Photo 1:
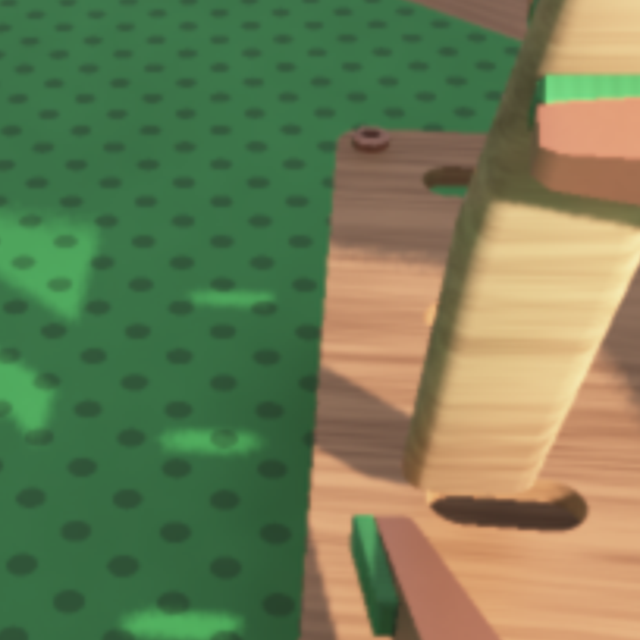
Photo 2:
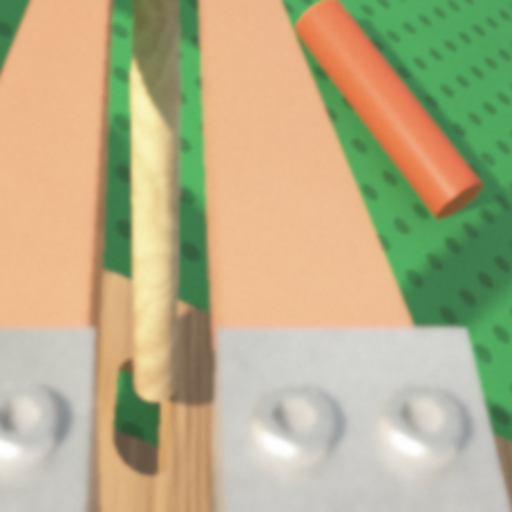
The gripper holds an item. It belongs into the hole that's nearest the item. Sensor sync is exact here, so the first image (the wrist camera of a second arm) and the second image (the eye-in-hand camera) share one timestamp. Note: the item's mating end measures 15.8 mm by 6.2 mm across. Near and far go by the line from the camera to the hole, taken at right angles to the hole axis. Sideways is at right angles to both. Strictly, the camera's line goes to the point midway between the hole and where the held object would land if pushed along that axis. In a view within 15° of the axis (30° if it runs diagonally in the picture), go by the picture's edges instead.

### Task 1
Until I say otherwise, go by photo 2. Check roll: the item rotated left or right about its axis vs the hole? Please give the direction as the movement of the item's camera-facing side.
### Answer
right
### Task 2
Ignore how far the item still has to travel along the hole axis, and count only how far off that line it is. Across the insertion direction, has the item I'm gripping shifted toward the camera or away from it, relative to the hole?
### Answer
It has shifted away from the camera.
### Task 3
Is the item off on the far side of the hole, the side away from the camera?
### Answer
Yes
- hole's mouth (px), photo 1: (506, 502)
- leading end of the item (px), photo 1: (464, 479)
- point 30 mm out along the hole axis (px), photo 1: (547, 294)
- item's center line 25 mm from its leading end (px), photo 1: (493, 397)
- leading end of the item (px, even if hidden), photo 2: (155, 373)
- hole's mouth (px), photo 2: (143, 414)
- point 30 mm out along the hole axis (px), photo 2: (249, 296)
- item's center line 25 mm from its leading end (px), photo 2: (155, 255)
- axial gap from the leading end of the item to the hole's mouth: 2.9 mm
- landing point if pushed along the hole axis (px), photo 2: (146, 384)
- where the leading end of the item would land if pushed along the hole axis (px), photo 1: (461, 497)
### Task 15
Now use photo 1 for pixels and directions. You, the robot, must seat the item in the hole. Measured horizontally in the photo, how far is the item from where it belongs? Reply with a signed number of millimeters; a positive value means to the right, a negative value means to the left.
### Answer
-5.4 mm
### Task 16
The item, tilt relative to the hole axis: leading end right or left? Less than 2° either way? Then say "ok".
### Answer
left
